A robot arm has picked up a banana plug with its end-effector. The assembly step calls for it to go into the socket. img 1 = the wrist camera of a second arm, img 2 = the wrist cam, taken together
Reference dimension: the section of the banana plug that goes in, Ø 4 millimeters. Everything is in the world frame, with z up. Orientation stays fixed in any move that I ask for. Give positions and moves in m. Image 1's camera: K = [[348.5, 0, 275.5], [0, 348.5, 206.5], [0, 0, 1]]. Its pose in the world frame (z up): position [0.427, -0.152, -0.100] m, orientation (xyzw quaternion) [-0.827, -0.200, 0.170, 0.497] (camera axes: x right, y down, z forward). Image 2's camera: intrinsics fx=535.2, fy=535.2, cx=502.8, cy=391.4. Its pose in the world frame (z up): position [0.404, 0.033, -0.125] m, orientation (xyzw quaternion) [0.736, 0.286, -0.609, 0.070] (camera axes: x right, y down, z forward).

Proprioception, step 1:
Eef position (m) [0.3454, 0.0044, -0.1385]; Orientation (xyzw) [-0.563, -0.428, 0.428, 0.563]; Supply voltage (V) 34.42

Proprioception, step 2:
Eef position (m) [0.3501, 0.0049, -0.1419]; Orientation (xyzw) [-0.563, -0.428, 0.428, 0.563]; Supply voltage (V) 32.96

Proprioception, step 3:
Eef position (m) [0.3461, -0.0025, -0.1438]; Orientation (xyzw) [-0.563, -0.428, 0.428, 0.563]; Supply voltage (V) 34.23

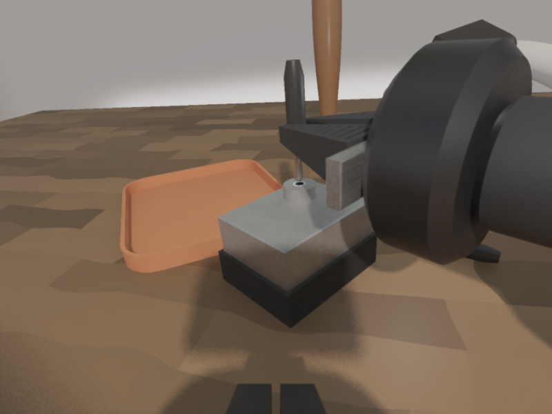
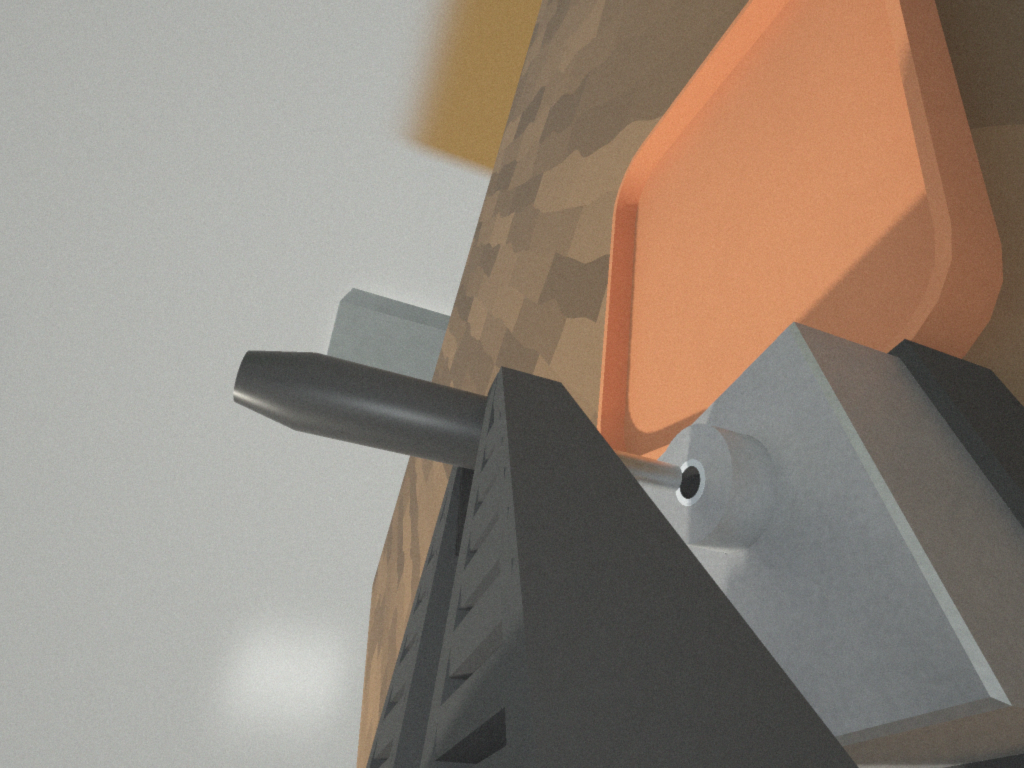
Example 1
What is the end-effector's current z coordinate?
-0.1438 m
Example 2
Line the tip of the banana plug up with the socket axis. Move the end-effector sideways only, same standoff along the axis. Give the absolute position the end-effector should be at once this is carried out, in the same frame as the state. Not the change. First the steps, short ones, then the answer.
Now at [0.3461, -0.0025, -0.1438]
Move by [-0.0001, -0.0001, 0.0000]
x: 0.3461 - 0.0001 = 0.3460
y: -0.0025 - 0.0001 = -0.0026
z: -0.1438 + 0.0000 = -0.1438
=> [0.3460, -0.0026, -0.1438]
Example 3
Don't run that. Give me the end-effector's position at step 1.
[0.3454, 0.0044, -0.1385]
